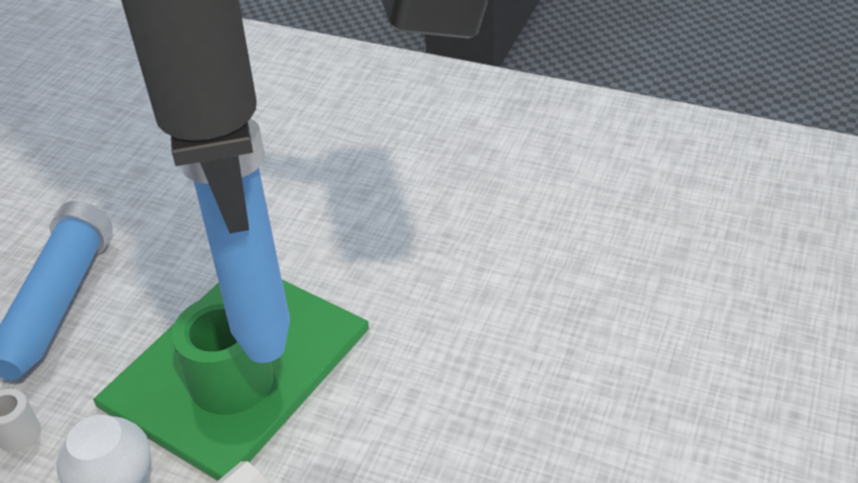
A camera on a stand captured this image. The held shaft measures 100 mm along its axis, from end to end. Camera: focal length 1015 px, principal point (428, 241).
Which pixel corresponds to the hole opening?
(216, 327)
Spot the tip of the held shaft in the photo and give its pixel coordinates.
(266, 350)
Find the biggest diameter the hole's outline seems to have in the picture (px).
58 px
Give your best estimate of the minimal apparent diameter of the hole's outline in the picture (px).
41 px
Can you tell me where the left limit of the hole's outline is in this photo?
(188, 335)
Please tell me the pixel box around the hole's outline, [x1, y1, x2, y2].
[188, 306, 244, 349]
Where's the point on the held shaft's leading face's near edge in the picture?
(269, 361)
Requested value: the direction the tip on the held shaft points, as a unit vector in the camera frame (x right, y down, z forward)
[0.08, 0.82, 0.57]
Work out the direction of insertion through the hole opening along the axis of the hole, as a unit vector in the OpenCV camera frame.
[0.04, 0.72, 0.70]
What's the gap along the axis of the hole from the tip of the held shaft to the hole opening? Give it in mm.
13 mm
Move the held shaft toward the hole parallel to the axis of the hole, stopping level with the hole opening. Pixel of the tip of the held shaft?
(271, 371)
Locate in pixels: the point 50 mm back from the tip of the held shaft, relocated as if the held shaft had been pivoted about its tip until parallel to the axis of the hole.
(245, 264)
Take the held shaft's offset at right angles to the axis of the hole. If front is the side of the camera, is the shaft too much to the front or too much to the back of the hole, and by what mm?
Too much to the front, 32 mm.
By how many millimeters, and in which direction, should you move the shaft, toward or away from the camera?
32 mm away from the camera
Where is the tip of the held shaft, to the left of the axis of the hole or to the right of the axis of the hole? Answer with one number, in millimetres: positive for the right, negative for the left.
17
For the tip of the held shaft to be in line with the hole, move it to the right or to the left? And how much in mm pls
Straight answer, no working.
left, 17 mm
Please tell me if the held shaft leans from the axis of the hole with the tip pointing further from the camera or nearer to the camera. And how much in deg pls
nearer, 9.4°
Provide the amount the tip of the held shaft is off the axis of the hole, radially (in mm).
36 mm
